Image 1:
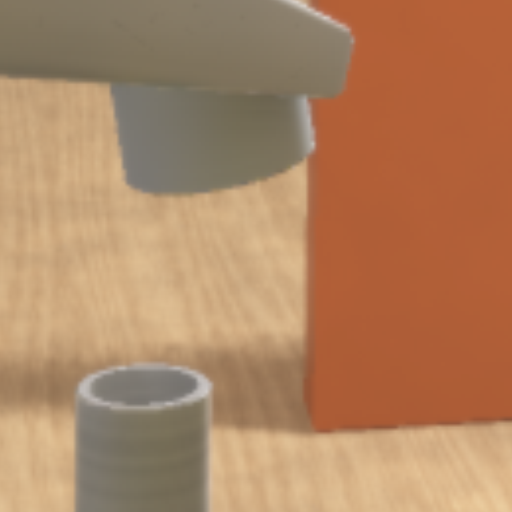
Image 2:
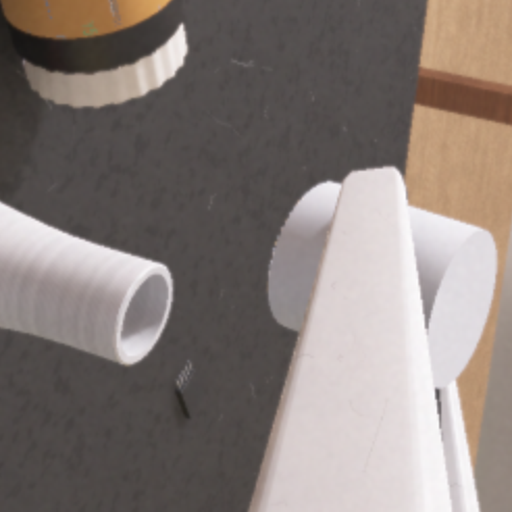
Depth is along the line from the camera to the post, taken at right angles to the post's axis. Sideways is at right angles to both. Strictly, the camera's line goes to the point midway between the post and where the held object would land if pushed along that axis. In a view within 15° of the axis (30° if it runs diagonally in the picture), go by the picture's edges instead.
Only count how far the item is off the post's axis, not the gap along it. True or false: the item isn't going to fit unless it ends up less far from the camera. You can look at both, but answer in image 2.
True
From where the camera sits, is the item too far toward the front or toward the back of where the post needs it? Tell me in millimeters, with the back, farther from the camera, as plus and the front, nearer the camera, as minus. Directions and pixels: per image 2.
+2 mm
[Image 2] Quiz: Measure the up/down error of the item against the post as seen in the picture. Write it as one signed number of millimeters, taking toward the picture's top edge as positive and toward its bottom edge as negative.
+14 mm
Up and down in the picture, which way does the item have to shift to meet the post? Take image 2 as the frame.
Down
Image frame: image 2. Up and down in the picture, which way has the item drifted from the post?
Up
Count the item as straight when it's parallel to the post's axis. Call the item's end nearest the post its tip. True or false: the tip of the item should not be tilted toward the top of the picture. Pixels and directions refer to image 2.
True
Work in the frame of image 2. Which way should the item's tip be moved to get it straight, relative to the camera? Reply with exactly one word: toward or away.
toward
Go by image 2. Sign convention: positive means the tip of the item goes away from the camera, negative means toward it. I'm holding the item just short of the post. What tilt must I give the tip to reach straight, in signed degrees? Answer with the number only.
-9
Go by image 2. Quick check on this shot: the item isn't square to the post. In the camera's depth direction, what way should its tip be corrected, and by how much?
Toward the camera, 9°
